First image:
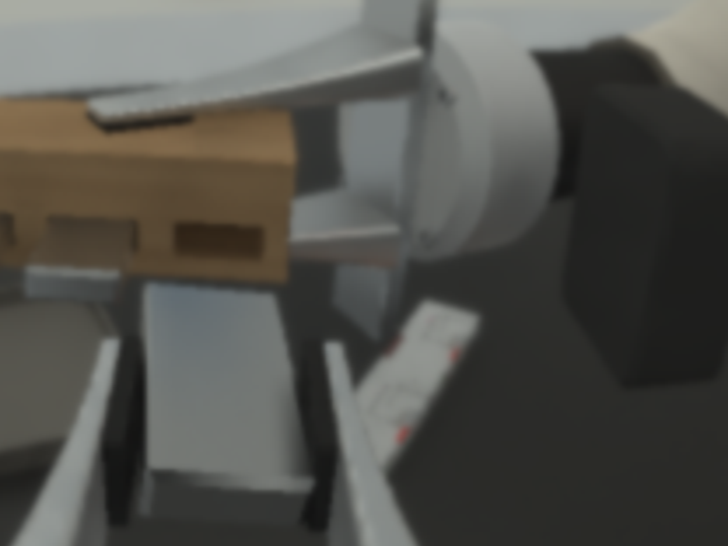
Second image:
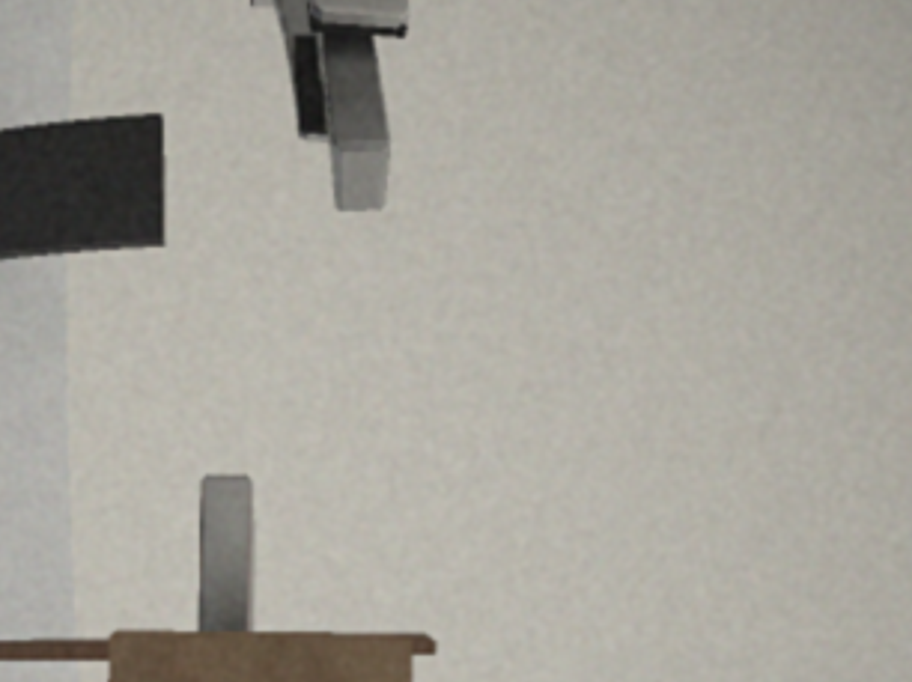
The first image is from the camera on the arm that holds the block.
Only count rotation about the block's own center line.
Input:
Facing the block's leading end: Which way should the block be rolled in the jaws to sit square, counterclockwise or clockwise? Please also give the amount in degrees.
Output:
7.6 degrees clockwise
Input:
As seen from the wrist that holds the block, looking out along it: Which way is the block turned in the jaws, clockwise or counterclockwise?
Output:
clockwise
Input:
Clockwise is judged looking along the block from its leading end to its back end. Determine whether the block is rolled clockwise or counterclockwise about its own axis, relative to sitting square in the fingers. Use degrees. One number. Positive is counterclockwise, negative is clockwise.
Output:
7.6
